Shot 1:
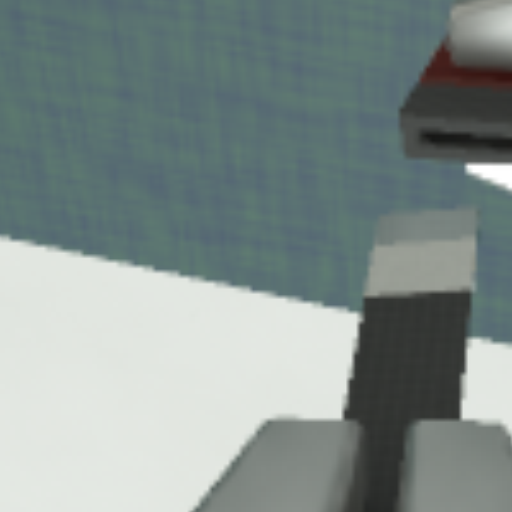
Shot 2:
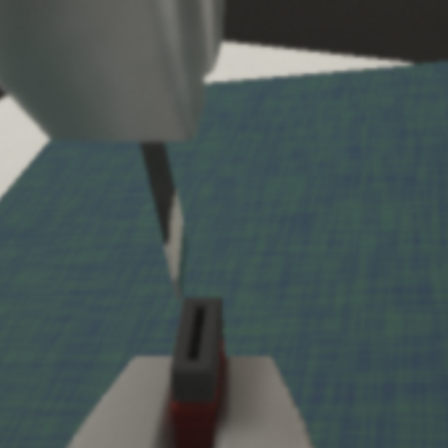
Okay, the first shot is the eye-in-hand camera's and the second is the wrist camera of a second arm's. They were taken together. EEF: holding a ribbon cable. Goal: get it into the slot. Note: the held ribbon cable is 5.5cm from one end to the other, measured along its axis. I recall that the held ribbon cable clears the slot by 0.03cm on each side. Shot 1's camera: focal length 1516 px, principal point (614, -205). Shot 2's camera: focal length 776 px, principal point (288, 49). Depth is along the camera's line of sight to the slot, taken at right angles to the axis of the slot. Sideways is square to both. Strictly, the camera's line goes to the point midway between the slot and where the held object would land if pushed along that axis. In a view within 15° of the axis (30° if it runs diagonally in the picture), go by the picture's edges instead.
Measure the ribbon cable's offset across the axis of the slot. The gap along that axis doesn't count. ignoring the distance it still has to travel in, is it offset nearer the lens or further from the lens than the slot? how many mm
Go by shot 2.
further from the lens, 1.2 mm
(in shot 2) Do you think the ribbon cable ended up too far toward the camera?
No
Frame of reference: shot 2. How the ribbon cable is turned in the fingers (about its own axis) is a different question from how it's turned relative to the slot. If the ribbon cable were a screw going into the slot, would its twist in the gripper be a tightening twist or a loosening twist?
It would be a loosening twist of 7.1 degrees.
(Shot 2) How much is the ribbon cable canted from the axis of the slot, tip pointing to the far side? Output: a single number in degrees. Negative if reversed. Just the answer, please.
12.7
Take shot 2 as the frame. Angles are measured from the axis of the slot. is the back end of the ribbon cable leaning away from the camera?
no
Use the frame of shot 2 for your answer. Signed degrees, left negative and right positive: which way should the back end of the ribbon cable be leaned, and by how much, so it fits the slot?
+6.0°
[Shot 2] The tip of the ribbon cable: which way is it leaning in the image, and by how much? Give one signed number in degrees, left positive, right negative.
-6.0°
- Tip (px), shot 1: (429, 213)
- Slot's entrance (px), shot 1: (468, 141)
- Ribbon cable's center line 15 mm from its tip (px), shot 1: (411, 341)
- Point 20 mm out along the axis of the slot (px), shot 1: (393, 283)
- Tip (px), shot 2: (182, 270)
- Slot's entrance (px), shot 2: (197, 330)
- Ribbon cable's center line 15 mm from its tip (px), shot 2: (163, 185)
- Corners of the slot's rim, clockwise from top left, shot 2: (196, 305), (206, 305), (198, 358), (188, 358)
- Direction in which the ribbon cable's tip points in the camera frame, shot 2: [0.07, 0.81, 0.58]
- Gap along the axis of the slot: 8.8 mm
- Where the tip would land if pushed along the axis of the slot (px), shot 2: (186, 325)
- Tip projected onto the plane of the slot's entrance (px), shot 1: (460, 155)
